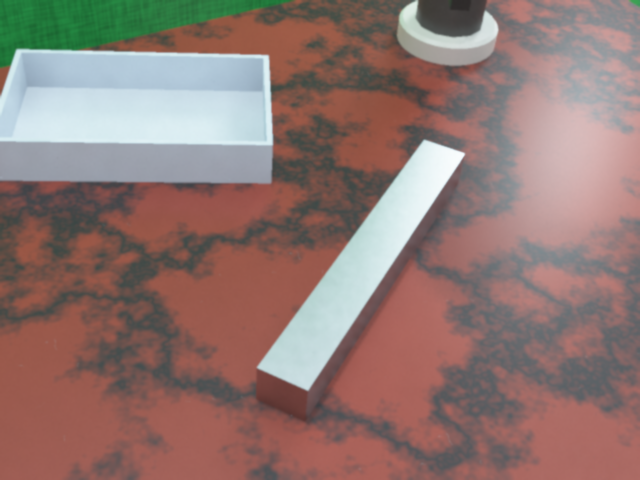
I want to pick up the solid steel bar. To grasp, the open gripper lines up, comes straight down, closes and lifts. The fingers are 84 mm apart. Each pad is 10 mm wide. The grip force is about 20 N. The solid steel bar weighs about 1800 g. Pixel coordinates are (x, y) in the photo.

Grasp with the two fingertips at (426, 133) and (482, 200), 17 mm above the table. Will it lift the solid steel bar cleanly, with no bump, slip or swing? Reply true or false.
false
